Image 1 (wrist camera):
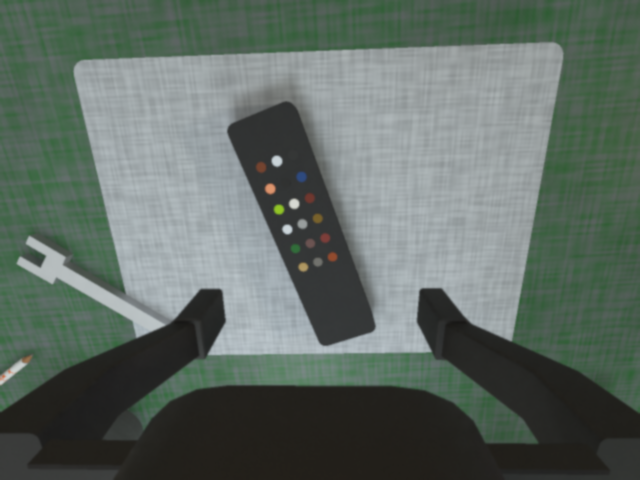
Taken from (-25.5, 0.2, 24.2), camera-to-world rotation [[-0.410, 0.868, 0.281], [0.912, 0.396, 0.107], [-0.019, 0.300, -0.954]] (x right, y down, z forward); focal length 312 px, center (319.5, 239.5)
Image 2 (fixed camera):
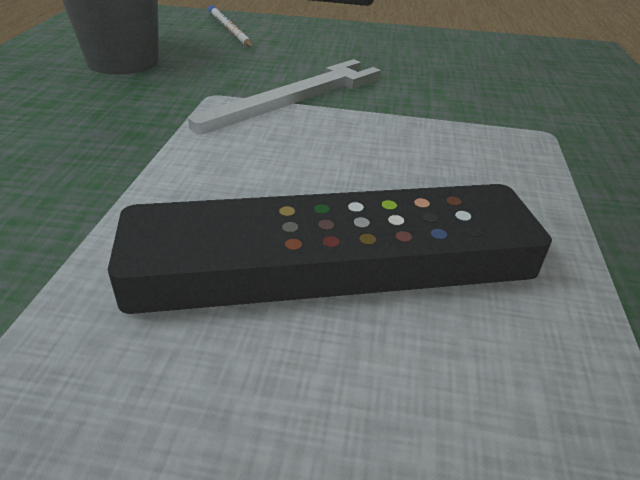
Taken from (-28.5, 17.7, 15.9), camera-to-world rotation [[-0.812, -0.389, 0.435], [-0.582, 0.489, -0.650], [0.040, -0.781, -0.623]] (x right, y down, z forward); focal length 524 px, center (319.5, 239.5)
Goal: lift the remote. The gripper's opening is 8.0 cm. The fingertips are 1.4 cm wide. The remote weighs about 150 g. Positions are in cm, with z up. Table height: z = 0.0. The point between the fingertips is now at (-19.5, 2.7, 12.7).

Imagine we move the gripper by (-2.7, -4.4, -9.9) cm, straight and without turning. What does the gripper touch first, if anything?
Nothing

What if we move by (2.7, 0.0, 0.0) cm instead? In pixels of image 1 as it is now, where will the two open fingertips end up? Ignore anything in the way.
(204, 355) and (386, 356)

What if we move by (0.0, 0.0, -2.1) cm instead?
(238, 284) and (404, 284)

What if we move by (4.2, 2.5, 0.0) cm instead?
(246, 399) and (420, 400)

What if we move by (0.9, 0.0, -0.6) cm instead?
(222, 315) and (403, 315)
